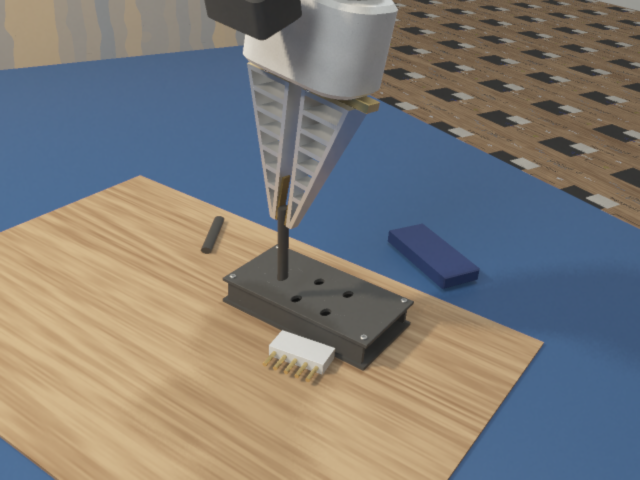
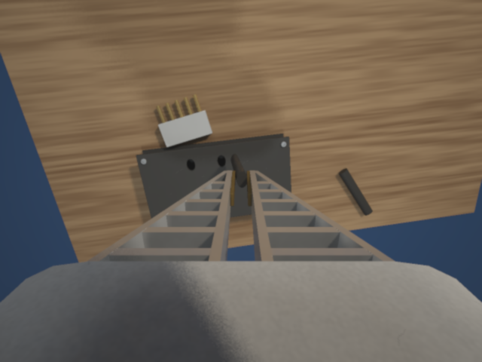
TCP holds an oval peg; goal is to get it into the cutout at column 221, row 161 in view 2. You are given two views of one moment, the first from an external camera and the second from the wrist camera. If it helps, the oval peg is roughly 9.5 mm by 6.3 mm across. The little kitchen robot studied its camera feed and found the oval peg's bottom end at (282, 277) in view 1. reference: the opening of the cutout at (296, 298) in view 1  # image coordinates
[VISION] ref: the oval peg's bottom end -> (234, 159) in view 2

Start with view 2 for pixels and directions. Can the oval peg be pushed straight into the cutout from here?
Not yet. Tilt the oval peg's rear end 3° down in the image, pivoting on its leading end. Turn it 6° counterclockwise, as seen from its rear end. Move the oval peg 10 mm left and 5 mm down in the image. Then slide it straight in.
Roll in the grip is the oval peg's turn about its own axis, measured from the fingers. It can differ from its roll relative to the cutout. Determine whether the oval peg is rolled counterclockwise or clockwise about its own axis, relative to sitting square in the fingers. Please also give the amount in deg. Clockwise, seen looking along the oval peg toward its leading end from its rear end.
0°
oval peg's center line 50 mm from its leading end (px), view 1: (283, 217)
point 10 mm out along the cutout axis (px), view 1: (297, 287)
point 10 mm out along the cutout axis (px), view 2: (221, 164)
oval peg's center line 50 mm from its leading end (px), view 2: (240, 176)
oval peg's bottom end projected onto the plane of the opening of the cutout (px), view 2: (233, 155)
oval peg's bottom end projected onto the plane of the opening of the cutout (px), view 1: (281, 295)
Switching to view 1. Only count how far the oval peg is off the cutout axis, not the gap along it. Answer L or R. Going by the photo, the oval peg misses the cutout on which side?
L
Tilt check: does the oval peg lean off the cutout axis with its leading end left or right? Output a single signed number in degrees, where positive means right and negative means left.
2
